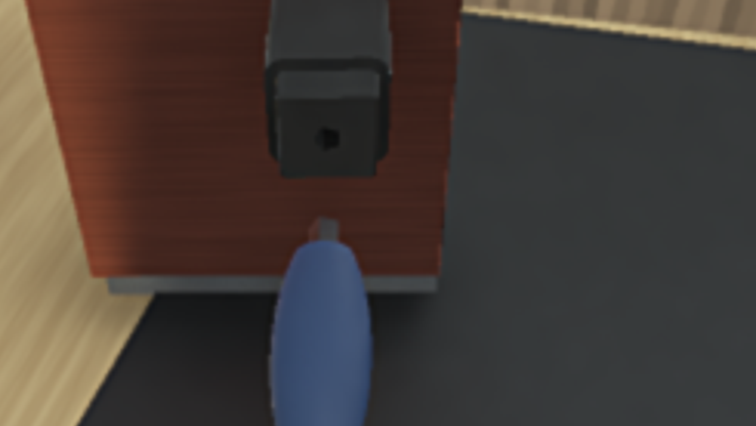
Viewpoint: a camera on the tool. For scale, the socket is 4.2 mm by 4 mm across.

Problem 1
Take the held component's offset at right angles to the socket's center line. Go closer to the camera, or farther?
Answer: Farther.
